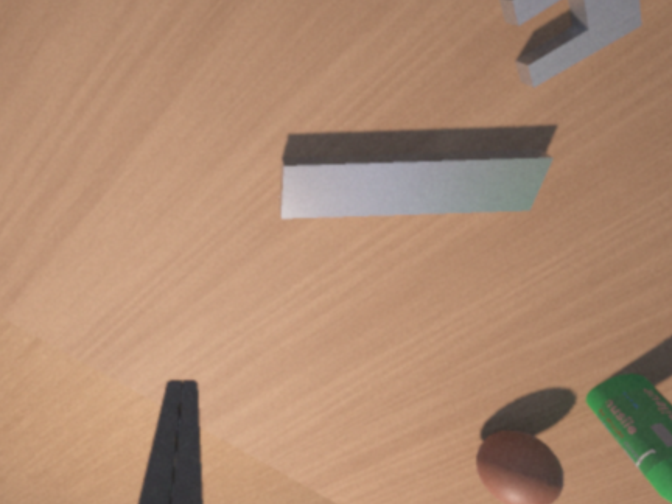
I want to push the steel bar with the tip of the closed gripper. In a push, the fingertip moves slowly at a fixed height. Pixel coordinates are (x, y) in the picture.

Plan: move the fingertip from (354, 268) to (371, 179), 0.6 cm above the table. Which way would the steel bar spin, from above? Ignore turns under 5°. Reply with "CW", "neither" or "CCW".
CW
